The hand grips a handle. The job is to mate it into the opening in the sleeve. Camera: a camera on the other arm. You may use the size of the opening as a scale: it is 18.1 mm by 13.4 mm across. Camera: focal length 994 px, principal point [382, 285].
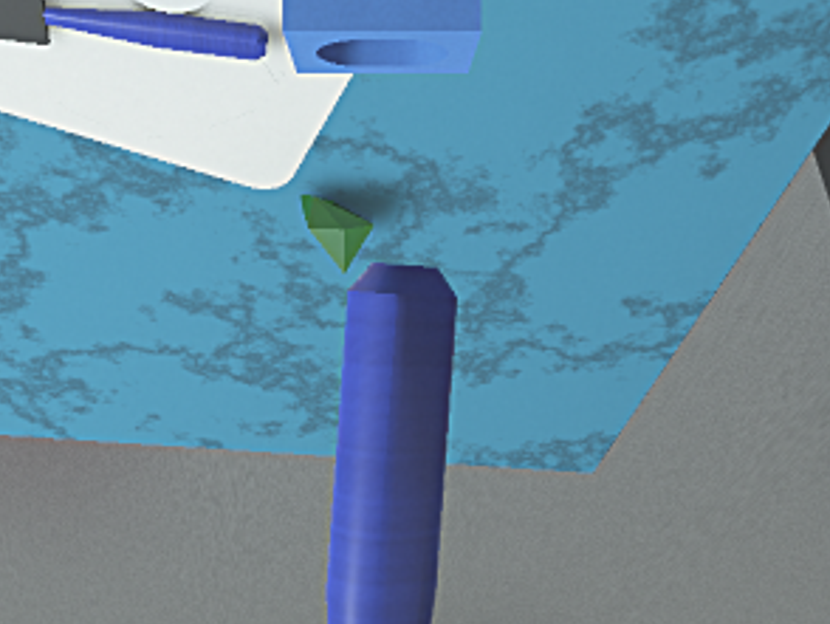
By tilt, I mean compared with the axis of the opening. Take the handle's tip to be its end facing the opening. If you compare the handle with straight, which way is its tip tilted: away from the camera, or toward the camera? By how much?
Toward the camera, 3 degrees
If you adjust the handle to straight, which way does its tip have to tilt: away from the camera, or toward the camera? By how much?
Away from the camera, 3 degrees
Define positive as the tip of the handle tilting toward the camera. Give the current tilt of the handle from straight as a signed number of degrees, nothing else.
3
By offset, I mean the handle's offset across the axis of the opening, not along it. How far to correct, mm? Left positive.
3 mm
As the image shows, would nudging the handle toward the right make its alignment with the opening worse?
Yes
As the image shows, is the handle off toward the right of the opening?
Yes
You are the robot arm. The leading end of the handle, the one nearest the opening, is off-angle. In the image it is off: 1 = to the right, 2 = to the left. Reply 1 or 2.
1
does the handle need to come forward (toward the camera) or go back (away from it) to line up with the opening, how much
forward, 2 mm
